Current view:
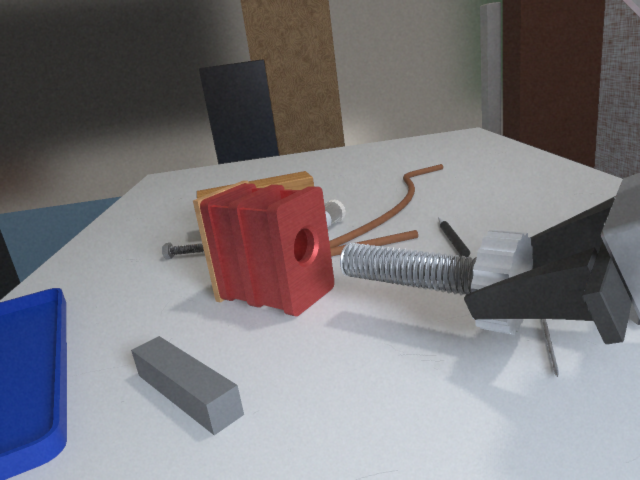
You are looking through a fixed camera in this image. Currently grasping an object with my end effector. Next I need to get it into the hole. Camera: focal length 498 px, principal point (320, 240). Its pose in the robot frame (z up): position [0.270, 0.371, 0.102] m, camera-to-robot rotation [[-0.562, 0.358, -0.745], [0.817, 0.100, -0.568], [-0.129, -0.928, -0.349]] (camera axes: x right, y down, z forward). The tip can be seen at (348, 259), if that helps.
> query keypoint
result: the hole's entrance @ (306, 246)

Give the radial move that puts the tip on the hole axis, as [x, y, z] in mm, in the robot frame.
[-0.9, 0.0, 4.4]
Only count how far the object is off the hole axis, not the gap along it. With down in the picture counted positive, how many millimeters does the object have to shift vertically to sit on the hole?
-4.3 mm
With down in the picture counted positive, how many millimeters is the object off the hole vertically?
4.3 mm
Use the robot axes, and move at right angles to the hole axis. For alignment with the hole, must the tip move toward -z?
no
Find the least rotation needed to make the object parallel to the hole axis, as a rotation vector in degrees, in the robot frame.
[0, 0, 0]
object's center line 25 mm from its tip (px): (387, 264)
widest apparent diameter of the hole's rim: 35 px
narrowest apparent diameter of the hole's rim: 21 px
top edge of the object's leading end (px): (350, 243)
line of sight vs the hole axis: 54 degrees
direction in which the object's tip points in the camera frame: [-0.82, -0.10, 0.57]
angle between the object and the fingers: 25 degrees
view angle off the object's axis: 59 degrees
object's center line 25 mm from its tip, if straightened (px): (387, 264)
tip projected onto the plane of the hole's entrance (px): (306, 253)
